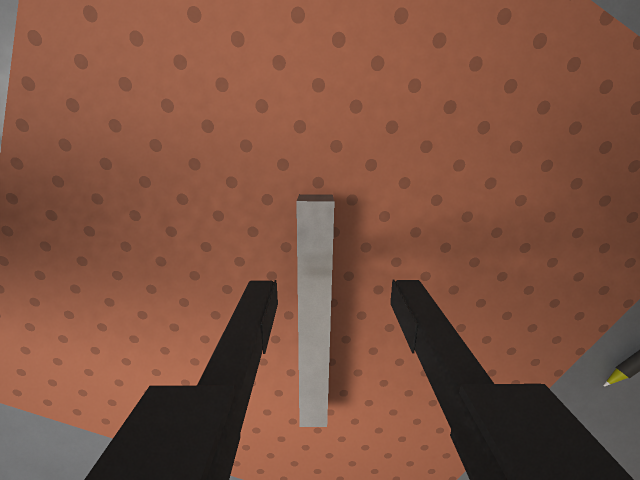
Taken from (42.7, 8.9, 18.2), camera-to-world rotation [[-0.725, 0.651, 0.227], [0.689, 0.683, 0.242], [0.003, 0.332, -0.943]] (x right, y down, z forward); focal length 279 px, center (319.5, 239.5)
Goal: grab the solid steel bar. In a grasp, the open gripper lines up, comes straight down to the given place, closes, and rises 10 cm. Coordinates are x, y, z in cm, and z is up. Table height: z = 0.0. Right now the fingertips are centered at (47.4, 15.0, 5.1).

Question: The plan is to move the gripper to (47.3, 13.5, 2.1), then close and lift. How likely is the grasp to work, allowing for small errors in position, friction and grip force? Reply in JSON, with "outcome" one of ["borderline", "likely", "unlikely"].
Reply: {"outcome": "borderline"}

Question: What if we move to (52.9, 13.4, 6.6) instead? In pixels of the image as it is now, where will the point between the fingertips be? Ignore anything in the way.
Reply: (237, 352)

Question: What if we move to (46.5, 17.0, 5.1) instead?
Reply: (372, 305)
